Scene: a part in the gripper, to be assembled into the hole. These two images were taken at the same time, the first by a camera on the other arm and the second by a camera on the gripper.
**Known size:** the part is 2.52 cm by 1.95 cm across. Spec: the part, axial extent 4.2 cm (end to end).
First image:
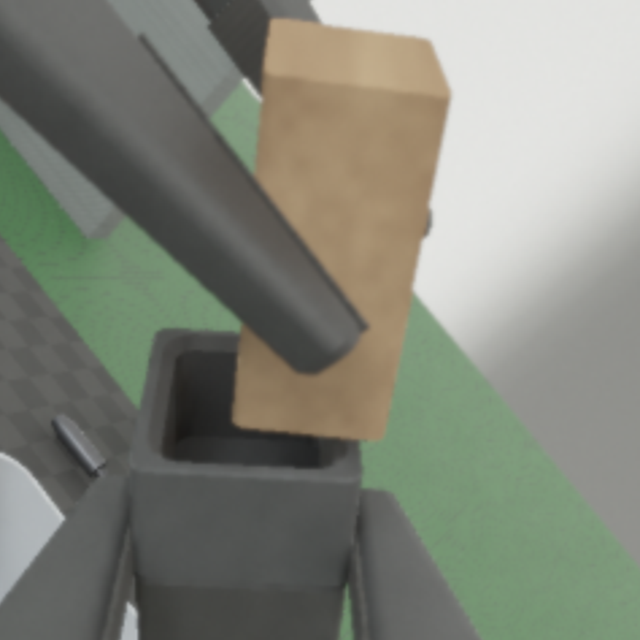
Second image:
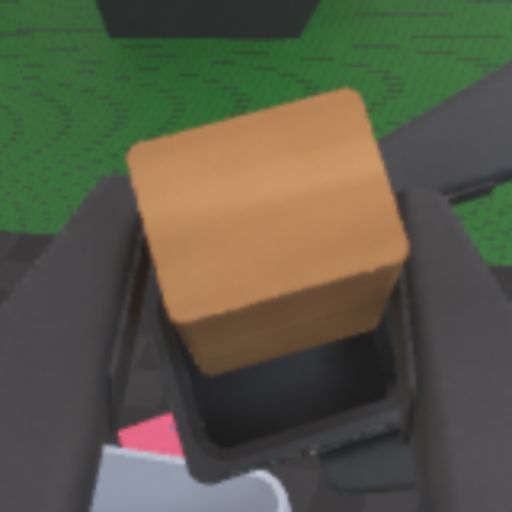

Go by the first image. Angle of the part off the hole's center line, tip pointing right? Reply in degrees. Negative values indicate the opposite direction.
-3

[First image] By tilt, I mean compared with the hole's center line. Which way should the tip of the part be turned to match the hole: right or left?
Right

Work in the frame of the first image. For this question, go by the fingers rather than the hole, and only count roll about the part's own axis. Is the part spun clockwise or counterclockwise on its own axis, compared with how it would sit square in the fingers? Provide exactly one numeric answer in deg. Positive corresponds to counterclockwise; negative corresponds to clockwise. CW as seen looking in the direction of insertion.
19

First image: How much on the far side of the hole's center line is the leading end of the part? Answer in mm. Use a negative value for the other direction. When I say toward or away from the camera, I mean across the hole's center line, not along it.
0

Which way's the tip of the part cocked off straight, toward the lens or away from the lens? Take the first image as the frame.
Toward

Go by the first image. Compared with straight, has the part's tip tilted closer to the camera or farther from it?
Closer to the camera.
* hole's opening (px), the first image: (250, 396)
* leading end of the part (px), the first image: (308, 384)
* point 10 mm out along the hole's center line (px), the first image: (253, 331)
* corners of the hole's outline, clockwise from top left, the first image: (176, 338), (328, 347), (335, 462), (157, 452)
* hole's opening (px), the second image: (287, 342)
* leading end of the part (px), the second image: (273, 284)
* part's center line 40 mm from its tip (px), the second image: (267, 206)
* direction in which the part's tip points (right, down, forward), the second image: [-0.03, 0.24, 0.97]
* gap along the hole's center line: 3 mm
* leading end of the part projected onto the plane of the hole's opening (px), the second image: (272, 287)
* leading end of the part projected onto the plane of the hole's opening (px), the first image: (307, 400)

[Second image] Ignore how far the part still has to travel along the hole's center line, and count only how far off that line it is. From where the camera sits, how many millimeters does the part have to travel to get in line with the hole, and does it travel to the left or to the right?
2 mm, to the right
